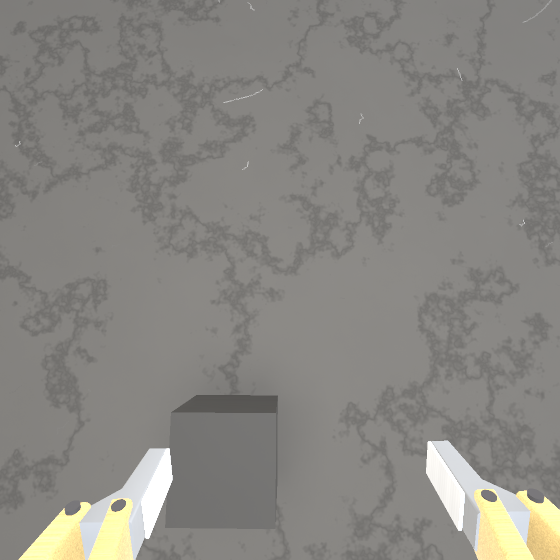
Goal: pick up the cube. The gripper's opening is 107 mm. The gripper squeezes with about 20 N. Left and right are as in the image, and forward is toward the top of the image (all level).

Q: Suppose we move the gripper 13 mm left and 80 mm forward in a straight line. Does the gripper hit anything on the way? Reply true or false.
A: false
